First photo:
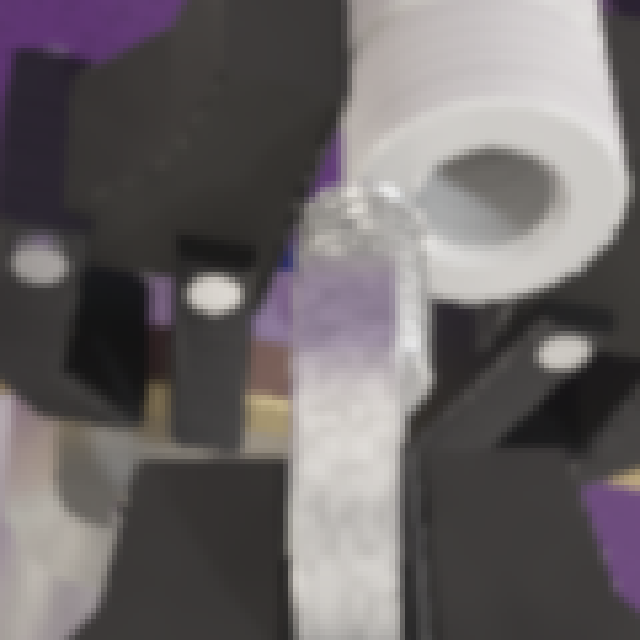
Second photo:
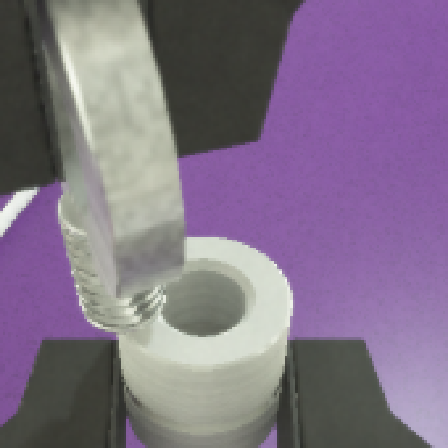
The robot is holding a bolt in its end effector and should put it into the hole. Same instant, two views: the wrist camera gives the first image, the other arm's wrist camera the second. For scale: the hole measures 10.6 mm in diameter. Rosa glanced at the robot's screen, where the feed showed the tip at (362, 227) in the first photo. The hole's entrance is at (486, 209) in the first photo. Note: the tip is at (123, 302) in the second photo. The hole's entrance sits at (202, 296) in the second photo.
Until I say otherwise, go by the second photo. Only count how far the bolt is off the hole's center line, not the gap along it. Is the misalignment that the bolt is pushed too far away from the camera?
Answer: No
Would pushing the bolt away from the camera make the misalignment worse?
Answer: No
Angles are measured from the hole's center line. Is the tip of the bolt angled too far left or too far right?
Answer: Too far right
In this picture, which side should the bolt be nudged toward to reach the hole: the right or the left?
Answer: It should be nudged toward the right.
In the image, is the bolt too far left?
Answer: Yes
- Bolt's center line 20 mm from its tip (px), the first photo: (359, 438)
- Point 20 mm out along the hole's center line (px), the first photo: (509, 418)
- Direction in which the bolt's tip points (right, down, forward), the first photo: [0.03, -0.84, 0.54]
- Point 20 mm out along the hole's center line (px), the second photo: (203, 160)
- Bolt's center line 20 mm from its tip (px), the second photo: (97, 163)
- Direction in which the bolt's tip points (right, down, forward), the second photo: [0.07, 0.57, 0.82]
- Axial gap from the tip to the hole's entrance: 2 mm
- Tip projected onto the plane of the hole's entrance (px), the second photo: (125, 313)
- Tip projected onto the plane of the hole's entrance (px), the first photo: (361, 209)
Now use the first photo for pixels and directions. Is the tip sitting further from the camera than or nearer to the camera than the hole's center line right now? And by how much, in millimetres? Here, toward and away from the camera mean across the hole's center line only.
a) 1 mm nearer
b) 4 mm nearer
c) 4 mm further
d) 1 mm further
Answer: a
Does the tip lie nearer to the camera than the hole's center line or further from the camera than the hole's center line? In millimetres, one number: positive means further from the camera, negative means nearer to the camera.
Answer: -1
